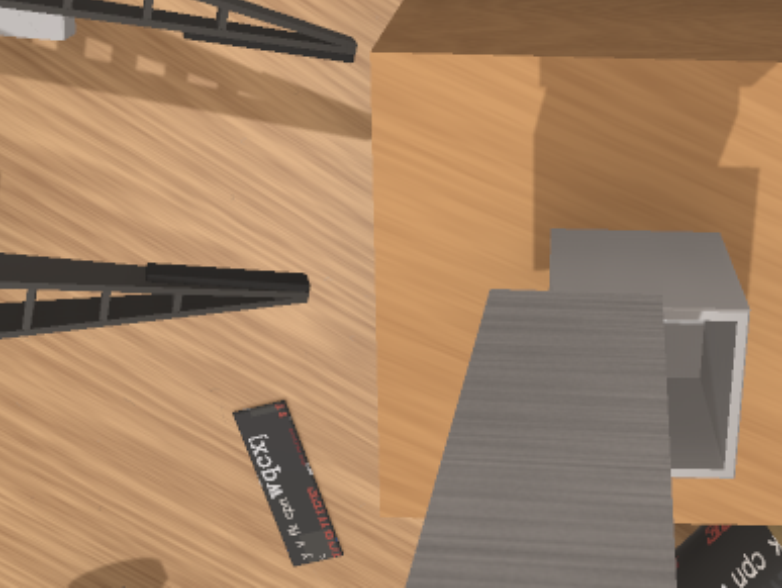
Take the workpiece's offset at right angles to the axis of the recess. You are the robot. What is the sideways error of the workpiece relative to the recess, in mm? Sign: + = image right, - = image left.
-12.5 mm
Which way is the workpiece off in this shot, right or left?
It's off to the left.
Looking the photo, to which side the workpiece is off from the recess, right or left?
Left
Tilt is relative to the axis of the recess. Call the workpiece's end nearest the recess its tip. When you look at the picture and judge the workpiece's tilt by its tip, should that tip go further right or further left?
The tip should go further left.
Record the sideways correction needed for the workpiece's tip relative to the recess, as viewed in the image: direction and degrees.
Left, 5°
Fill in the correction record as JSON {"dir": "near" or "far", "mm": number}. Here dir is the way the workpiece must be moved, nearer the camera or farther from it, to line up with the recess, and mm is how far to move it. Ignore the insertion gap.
{"dir": "far", "mm": 9.9}
